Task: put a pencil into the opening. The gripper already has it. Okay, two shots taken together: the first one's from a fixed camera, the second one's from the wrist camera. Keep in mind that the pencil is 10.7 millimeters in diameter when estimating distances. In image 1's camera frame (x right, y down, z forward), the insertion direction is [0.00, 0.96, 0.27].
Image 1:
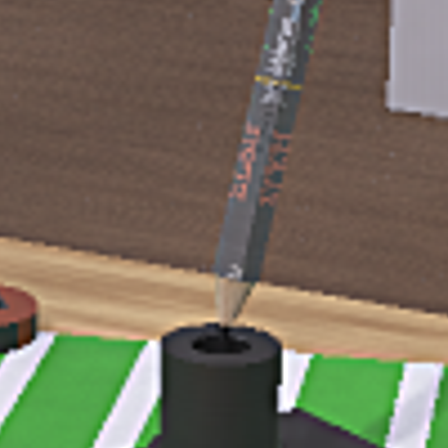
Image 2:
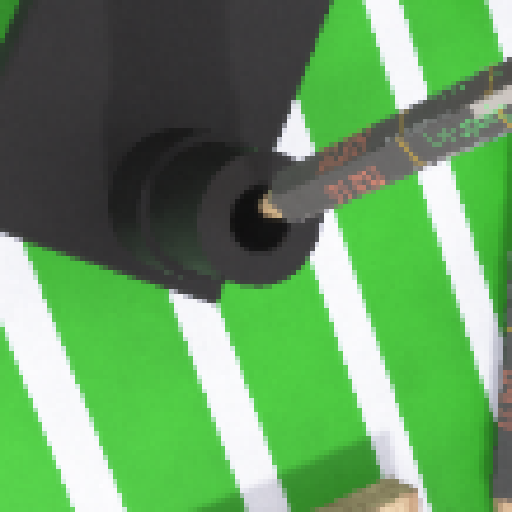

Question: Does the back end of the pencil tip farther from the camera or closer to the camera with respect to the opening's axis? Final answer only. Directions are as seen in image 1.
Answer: farther

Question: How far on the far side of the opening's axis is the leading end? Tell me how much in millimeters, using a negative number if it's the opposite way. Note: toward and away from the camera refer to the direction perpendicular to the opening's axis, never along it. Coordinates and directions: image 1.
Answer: 1.7

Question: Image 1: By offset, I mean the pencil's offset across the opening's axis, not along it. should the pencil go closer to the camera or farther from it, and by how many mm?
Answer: closer to the camera, 1.7 mm

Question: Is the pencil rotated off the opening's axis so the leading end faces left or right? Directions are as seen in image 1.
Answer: left

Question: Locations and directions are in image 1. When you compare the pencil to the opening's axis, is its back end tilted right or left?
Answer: right

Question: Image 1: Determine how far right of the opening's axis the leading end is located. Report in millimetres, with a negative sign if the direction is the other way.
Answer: 0.1

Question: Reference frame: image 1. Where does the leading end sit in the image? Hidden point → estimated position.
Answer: (221, 339)

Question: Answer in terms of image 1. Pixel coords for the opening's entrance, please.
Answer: (220, 343)

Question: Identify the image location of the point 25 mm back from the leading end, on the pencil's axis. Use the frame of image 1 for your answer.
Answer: (246, 225)

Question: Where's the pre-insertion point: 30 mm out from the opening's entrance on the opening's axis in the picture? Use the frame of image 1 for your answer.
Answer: (224, 209)

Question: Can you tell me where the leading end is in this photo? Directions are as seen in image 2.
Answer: (259, 211)

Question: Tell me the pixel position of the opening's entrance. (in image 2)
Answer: (262, 218)

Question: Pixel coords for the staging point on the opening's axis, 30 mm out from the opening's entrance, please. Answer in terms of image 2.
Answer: (340, 237)

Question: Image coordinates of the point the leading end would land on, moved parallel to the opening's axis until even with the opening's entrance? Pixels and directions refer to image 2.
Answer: (259, 211)

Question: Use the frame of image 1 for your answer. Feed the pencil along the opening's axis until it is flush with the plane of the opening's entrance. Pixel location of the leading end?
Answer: (221, 341)

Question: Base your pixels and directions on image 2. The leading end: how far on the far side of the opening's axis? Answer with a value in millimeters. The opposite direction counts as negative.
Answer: -1.1
